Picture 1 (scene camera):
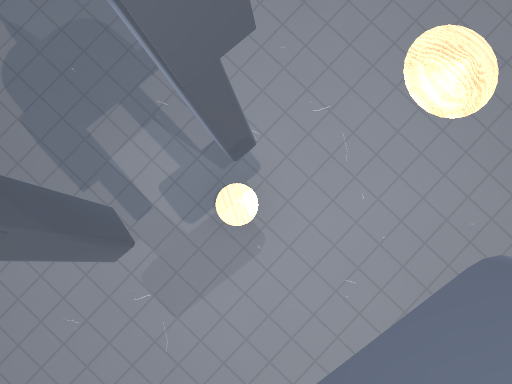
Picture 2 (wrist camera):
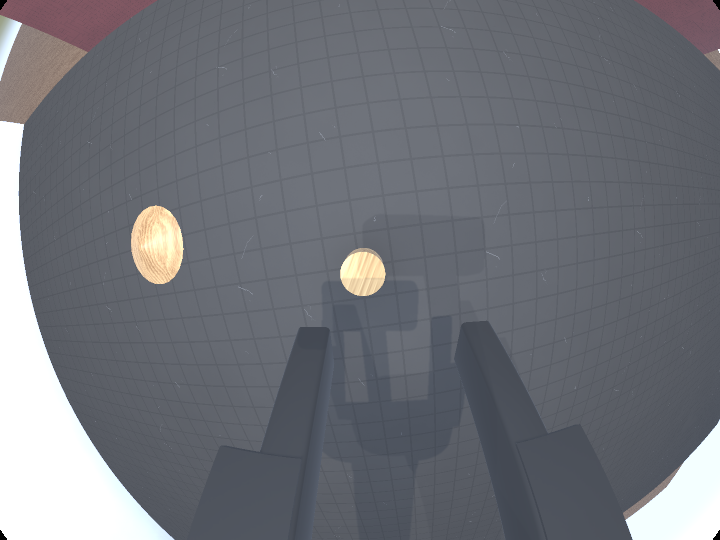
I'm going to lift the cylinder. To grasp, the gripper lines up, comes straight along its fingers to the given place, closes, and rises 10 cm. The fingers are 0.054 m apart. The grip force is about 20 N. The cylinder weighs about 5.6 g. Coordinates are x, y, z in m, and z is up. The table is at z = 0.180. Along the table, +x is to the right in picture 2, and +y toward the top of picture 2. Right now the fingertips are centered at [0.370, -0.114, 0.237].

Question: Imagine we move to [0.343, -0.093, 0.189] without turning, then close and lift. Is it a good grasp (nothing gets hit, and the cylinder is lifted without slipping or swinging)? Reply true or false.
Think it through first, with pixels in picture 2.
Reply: Open fingertips: [297, 273] and [389, 270]
Their height above the table: 0.009 m
Way in: clear.
The fingers overlap it by 0.014 m from their tips.
Width at the pads: 0.023 m
Once gripped, the pads press on it head-on.
Weight: about 5.6 g
Center of mass: [363, 270]
The pads can hold that.
Answer: true

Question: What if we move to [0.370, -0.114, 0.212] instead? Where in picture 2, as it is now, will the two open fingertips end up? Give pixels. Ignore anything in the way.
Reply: [338, 323] and [442, 320]

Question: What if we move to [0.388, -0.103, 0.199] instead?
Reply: [374, 296] and [468, 292]
